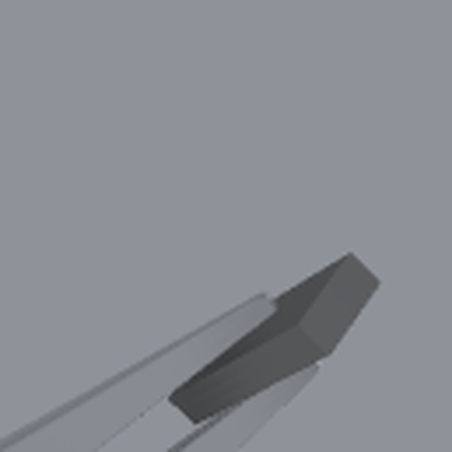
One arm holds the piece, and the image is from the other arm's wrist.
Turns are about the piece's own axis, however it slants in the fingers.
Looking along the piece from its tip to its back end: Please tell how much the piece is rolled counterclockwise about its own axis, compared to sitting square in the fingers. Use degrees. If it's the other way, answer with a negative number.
8.9

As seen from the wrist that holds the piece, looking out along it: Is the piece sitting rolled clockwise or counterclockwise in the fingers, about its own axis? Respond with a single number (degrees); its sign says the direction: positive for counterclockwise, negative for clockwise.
-8.9
